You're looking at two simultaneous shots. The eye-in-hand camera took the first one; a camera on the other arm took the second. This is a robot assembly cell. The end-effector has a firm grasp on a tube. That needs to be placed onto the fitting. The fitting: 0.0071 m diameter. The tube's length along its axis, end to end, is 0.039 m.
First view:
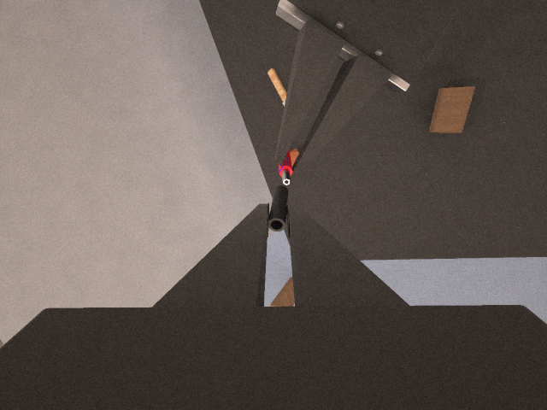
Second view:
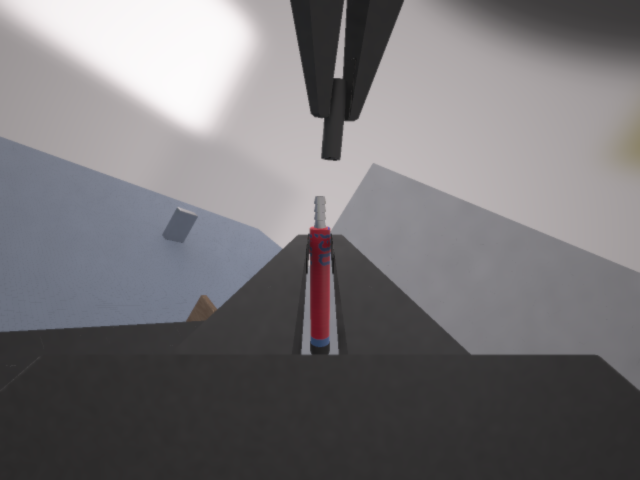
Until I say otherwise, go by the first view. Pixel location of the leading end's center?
(281, 191)

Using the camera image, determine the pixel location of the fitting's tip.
(286, 182)

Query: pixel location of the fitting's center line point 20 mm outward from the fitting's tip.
(287, 194)

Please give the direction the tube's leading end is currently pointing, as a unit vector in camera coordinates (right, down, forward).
[0.10, -0.58, 0.81]

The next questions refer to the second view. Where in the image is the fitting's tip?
(320, 196)

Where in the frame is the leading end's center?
(330, 159)

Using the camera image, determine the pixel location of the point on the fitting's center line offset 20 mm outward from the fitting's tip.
(320, 159)

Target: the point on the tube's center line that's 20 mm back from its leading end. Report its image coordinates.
(333, 121)

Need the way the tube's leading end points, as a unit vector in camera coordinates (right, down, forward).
[-0.08, 0.98, 0.16]

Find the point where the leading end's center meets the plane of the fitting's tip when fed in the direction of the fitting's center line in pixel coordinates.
(330, 196)

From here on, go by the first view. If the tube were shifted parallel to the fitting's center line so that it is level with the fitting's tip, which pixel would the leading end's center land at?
(280, 178)

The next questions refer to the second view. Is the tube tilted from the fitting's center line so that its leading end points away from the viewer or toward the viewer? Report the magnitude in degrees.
3 deg toward

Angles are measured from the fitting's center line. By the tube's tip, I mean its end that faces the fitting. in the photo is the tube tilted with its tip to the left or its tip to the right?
left

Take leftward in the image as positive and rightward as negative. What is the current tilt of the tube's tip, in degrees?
5°

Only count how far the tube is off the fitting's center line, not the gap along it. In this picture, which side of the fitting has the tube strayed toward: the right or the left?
It has strayed toward the right.

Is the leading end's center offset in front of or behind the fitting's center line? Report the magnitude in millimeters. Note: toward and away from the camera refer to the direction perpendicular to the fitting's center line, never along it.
0.5 mm in front

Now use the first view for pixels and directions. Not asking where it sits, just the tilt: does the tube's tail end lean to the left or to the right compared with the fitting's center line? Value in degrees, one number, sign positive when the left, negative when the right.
5
